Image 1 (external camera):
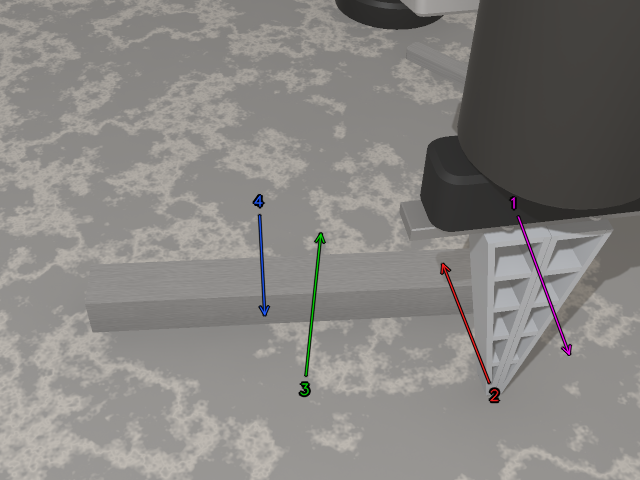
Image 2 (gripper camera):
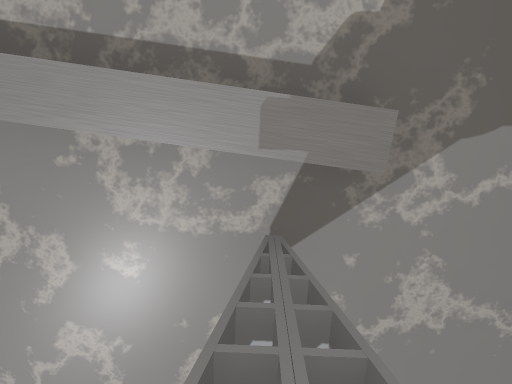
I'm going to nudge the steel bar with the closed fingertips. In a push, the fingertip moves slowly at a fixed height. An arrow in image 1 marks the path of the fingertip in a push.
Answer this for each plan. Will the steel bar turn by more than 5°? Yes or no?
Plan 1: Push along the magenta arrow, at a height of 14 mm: Yes
